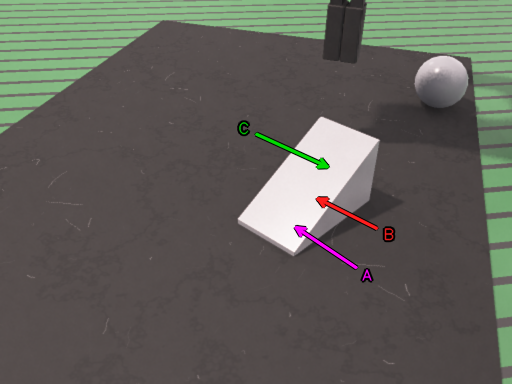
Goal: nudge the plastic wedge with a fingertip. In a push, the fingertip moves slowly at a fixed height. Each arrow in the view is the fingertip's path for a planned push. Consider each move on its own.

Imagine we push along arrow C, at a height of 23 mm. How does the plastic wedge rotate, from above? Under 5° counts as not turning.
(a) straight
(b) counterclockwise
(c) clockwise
c

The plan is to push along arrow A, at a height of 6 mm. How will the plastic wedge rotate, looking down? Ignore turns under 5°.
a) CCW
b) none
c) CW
c
